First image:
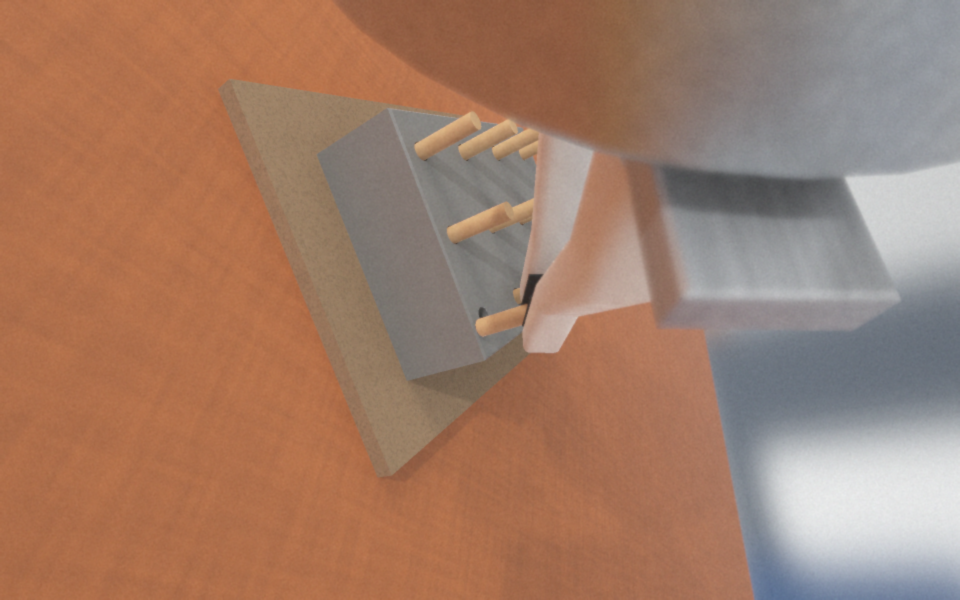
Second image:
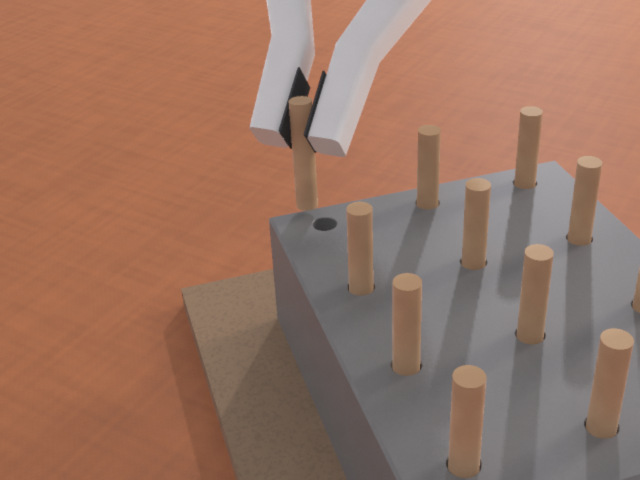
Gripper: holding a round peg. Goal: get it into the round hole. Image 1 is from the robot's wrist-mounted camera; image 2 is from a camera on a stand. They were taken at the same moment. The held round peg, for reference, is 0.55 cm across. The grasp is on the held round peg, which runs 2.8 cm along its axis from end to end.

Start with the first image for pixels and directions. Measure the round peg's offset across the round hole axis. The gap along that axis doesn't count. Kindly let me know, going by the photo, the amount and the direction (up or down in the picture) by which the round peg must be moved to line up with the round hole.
Up, 3 mm
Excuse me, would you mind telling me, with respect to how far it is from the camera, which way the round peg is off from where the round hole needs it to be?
Too near the camera
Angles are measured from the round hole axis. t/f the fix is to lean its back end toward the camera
false
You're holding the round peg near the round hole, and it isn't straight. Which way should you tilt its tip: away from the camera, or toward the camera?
toward
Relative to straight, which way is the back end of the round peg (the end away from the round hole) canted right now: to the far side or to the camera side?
Camera side
